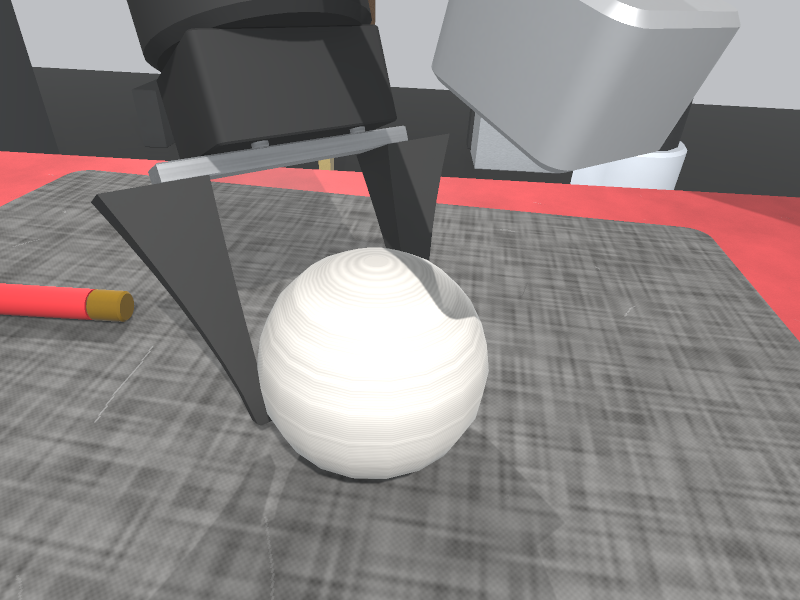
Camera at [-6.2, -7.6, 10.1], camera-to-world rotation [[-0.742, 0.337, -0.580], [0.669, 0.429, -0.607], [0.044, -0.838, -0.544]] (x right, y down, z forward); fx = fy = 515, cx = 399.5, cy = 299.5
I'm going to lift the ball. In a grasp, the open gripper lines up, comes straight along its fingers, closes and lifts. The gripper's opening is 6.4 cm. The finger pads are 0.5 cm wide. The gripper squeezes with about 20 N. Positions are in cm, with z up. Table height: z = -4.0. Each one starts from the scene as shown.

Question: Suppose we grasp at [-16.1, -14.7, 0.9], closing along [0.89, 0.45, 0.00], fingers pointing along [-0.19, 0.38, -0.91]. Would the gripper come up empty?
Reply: Yes.

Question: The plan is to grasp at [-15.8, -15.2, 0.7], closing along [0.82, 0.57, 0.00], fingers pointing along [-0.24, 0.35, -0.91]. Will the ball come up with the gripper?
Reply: No
